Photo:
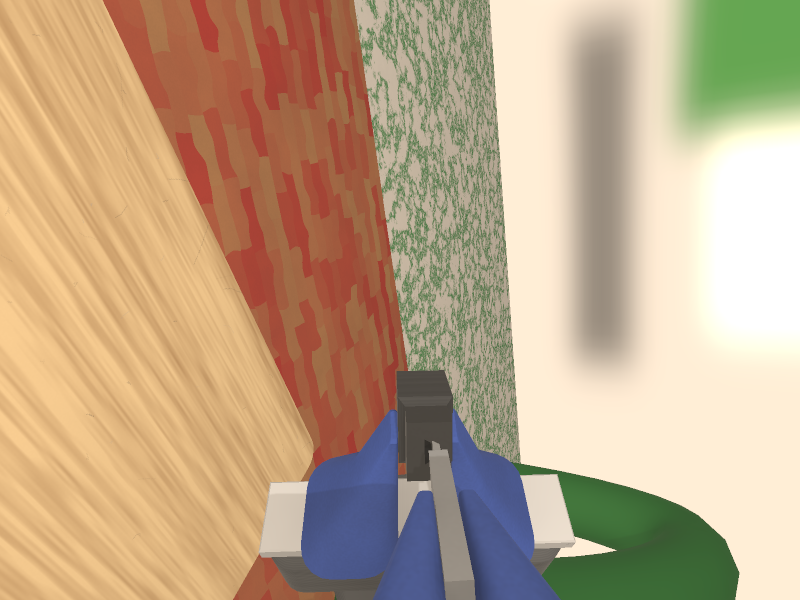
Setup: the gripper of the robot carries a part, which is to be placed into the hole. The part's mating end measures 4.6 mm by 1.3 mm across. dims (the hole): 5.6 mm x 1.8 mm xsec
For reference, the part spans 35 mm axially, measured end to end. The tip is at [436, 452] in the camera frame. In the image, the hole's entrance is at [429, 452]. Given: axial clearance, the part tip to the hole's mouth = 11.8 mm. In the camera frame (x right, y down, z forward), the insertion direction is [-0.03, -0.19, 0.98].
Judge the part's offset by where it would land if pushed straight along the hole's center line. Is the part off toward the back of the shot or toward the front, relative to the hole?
Toward the front
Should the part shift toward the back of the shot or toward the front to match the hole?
Toward the back
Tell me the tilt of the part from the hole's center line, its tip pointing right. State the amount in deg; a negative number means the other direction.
1.2
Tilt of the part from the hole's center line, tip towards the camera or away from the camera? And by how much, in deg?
3.0 degrees away
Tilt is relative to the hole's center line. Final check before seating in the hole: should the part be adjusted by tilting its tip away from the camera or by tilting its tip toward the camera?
It should be adjusted by tilting its tip 3.0° toward the camera.
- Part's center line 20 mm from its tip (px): [447, 524]
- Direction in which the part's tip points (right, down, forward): [0.00, -0.14, 0.99]
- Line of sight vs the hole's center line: 30.5 degrees
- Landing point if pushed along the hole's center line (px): [430, 421]
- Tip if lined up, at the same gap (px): [435, 486]
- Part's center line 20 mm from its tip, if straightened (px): [451, 531]
